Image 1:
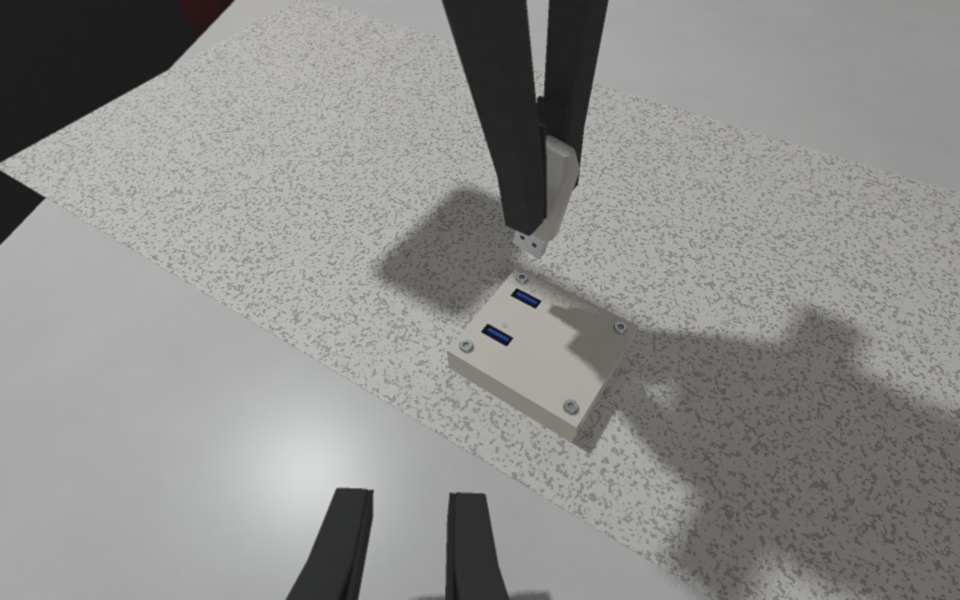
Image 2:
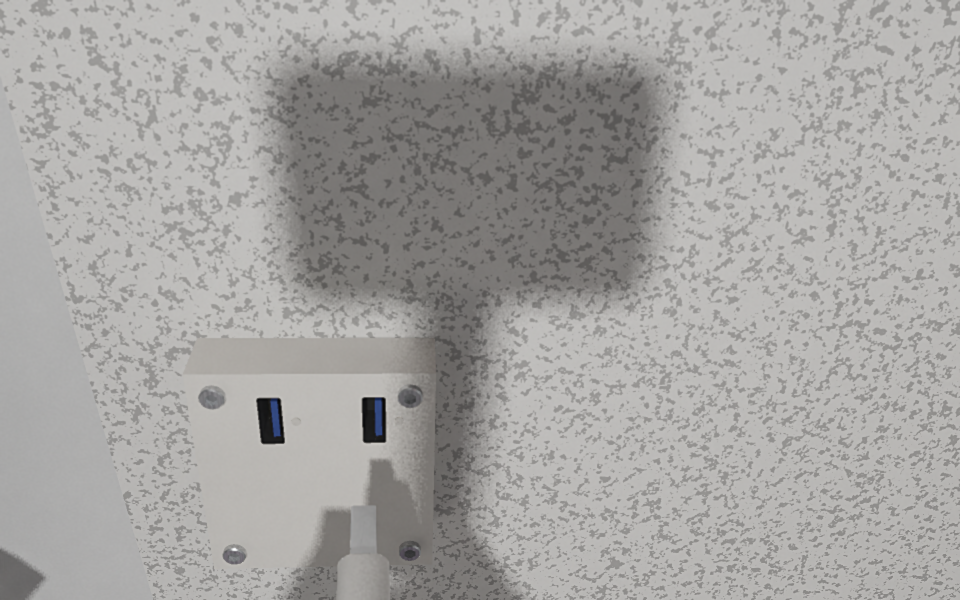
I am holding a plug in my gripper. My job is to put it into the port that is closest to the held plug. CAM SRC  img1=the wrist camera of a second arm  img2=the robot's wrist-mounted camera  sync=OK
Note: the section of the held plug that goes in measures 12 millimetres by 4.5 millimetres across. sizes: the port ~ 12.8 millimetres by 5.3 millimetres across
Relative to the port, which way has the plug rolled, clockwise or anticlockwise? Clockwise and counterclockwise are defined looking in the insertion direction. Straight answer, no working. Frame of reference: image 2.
Clockwise
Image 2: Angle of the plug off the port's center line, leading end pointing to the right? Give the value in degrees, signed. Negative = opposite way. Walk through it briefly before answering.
Leading end at [362, 525]
10 mm back along its center line: [362, 571]
If it were straight, that would be at [359, 567]
The difference has a component of 3.0 px to the right
At about 5.68 px/mm, that's 3.0 / 5.68 = 0.5 mm
Its rear end leans asin(0.5 / 10) = 3° that way, so its leading end points to the left
Answer: -3
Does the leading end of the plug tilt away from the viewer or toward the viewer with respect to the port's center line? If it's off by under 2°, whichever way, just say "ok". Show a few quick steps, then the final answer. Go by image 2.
If it were straight, the plug would be seen about 45° from end-on
It's seen about 52° from end-on
Its rear end leans 52 - 45 = 7° away from the viewer, so its leading end points toward the viewer
Answer: Toward
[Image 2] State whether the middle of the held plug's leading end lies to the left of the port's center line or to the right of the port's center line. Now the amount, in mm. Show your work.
Leading end at [362, 525], port at [374, 420]
Gap along the axis ≈ 31.6 mm
Pushed straight in, it lands at [370, 419]
Its miss has a component of 4.1 px to the left
Scale that way ≈ 4.61 px/mm
Offset = 4.1 / 4.61 = 0.9 mm
Answer: Left, 0.9 mm
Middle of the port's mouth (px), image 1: [526, 298]
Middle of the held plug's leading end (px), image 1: [528, 248]
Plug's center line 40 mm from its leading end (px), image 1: [552, 163]
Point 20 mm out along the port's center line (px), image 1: [528, 267]
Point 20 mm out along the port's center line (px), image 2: [370, 483]
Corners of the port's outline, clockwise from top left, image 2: [361, 397], [386, 396], [386, 443], [362, 443]
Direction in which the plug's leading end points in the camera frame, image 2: [-0.11, -0.60, 0.79]
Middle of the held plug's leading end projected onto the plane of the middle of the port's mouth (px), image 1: [524, 299]
